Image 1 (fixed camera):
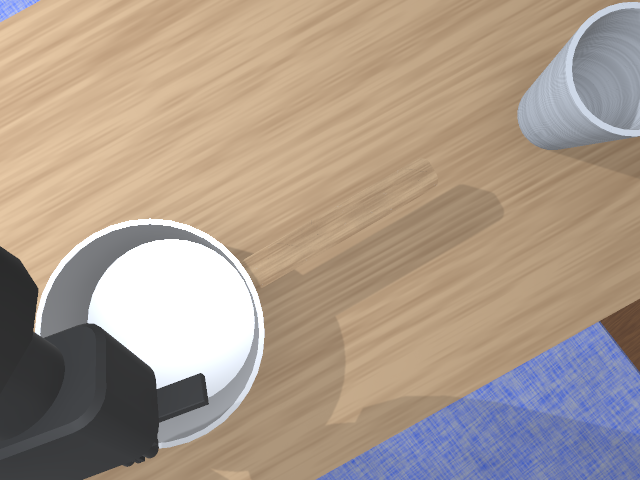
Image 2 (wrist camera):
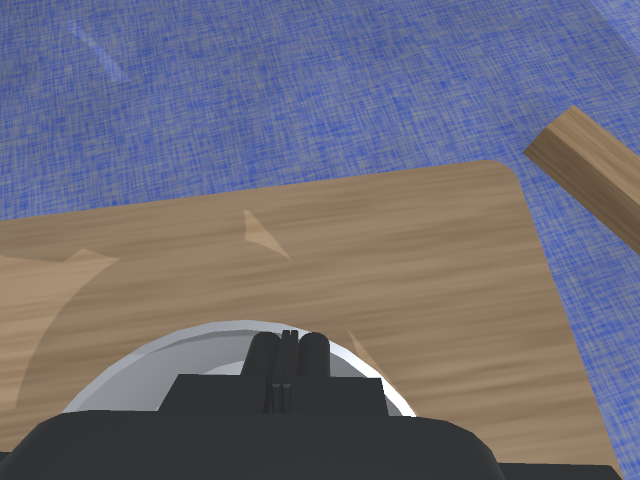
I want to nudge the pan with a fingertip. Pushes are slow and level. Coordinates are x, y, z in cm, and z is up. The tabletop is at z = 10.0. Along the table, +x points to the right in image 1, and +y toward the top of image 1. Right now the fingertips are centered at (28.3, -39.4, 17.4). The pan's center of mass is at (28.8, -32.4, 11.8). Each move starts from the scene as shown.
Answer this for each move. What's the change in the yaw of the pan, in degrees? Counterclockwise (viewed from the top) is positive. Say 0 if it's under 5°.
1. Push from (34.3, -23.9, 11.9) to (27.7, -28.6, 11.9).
28
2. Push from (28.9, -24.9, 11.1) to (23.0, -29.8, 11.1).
26
